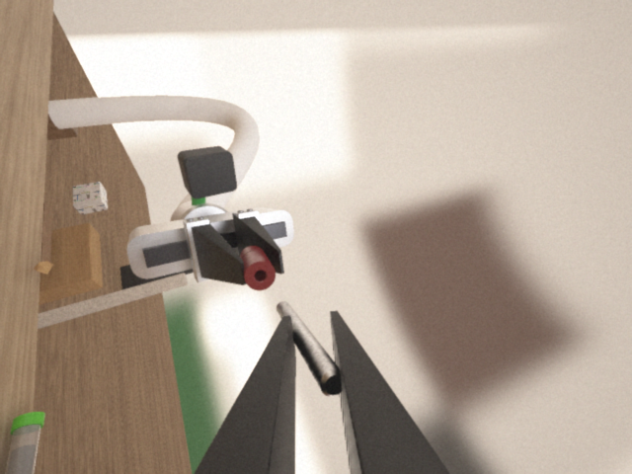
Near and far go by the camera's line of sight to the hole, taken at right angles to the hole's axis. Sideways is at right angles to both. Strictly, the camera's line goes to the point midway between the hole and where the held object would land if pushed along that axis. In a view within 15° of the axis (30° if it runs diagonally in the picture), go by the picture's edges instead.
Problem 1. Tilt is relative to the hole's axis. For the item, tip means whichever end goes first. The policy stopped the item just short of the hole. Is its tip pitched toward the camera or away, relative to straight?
Its tip is pitched away from the camera.
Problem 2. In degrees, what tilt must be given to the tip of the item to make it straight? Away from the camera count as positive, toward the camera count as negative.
-9.2°
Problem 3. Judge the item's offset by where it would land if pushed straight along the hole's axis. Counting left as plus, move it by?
3.1 mm
